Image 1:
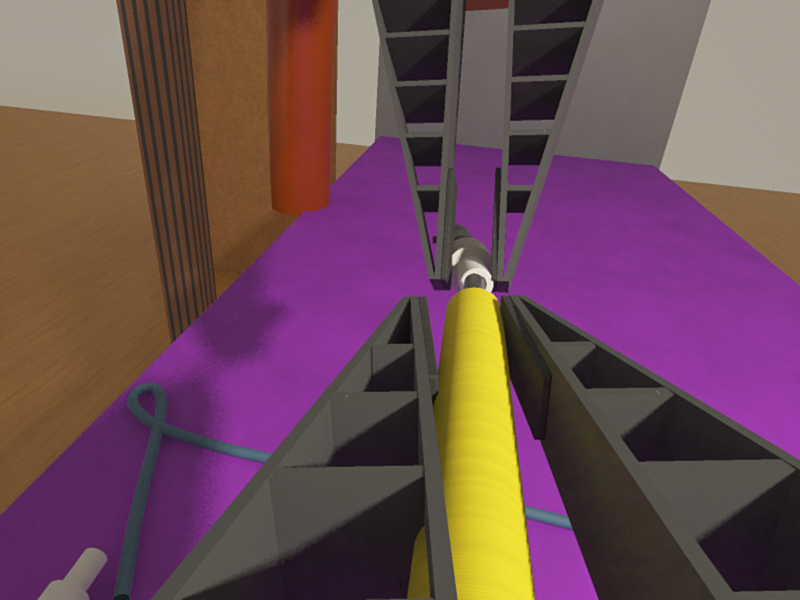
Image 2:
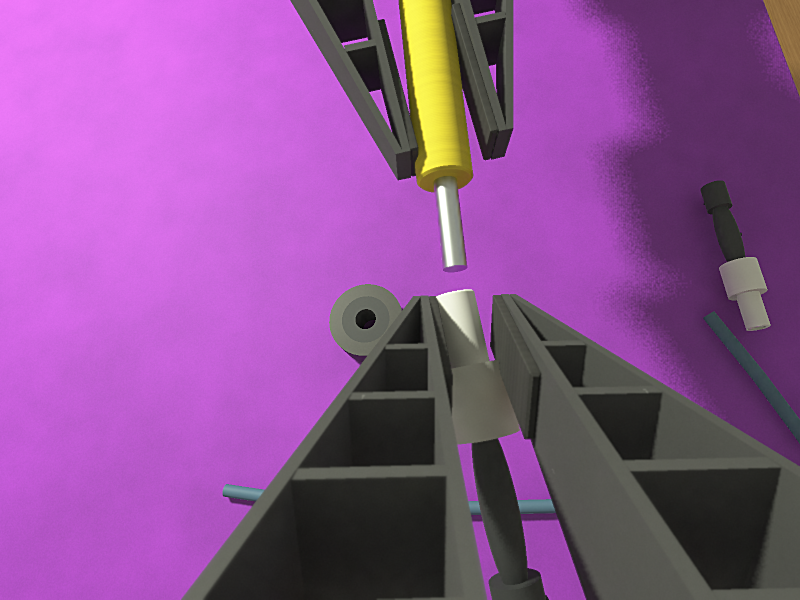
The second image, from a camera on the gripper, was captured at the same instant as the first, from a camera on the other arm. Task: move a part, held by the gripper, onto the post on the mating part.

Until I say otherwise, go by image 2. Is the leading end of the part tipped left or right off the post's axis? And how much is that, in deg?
6° left
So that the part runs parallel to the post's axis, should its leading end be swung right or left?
Right
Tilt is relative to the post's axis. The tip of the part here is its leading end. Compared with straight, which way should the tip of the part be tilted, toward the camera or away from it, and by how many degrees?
Away from the camera, 5°
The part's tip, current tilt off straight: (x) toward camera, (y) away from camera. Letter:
x
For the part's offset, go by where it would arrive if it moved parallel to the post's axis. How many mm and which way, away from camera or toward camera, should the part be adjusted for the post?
2.4 mm toward the camera.
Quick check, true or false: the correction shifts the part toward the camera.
True
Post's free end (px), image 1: (474, 282)
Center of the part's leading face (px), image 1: (476, 284)
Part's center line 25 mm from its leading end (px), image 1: (468, 264)
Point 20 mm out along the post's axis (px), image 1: (474, 261)
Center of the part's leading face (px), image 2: (453, 294)
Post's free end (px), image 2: (455, 268)
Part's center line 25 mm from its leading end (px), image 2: (476, 403)
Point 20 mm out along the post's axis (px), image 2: (465, 355)
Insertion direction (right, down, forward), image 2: [-0.09, -0.97, 0.23]
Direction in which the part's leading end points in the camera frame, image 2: [-0.19, -0.97, 0.15]
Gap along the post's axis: 5.4 mm
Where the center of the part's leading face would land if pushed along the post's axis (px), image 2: (450, 272)
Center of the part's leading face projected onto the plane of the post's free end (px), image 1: (476, 291)
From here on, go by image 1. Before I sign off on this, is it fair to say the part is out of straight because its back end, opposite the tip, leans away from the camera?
Yes
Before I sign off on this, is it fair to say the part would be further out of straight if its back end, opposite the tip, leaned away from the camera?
Yes
